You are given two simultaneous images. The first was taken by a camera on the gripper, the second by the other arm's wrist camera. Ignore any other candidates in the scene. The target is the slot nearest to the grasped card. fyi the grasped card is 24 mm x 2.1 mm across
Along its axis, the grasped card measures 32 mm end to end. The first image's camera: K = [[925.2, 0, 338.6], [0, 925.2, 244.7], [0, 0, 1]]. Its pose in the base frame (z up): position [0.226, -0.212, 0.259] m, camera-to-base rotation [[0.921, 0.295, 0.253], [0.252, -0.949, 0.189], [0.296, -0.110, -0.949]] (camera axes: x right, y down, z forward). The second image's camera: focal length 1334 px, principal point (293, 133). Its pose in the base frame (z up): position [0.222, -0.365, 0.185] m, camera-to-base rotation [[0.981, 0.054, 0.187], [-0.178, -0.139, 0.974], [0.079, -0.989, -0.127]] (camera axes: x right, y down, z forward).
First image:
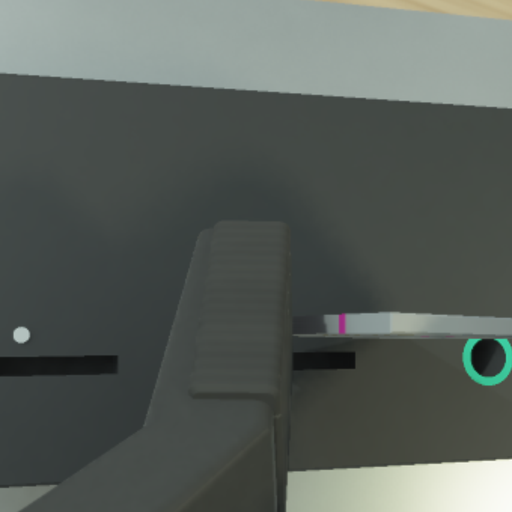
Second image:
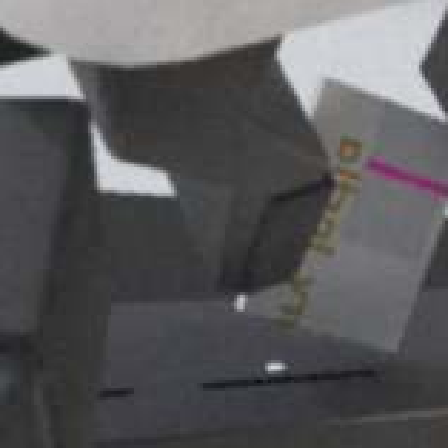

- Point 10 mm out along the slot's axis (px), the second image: (296, 303)

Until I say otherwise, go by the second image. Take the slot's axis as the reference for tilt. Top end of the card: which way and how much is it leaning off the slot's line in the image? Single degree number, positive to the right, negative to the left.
15°

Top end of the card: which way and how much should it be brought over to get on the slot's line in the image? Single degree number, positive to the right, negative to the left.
-15°
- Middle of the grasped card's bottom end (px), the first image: (320, 329)
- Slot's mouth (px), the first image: (272, 361)
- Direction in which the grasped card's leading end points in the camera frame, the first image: [-0.56, 0.08, 0.83]
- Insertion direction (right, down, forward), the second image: [-0.08, 0.99, 0.13]

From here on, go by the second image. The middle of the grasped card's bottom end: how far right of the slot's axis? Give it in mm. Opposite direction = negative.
3
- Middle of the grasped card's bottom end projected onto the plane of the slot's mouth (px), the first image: (311, 329)
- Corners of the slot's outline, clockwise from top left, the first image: (184, 354), (355, 351), (355, 368), (184, 372)

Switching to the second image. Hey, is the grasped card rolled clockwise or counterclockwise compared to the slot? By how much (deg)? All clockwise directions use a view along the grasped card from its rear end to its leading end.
Clockwise, 2 deg
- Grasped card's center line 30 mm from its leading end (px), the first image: (467, 326)
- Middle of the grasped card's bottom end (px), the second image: (316, 332)
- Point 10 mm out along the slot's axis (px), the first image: (289, 362)
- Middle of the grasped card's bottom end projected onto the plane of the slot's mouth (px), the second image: (314, 366)

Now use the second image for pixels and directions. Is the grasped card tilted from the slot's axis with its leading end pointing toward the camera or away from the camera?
Toward

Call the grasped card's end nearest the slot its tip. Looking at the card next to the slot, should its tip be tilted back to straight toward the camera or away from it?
Its tip should be tilted back away from the camera.
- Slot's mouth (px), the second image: (290, 379)

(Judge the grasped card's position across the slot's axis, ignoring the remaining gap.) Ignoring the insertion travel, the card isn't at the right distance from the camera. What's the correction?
Bring it closer to the camera.

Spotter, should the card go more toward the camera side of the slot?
Yes
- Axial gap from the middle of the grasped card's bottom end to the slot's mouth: 5 mm
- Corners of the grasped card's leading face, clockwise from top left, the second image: (234, 307), (387, 350), (395, 354), (241, 312)
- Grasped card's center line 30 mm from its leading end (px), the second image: (394, 117)

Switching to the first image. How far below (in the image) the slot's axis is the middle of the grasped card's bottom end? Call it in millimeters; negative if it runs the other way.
-4

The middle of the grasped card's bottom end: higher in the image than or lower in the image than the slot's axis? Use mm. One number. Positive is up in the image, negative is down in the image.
4

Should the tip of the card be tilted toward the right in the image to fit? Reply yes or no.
yes
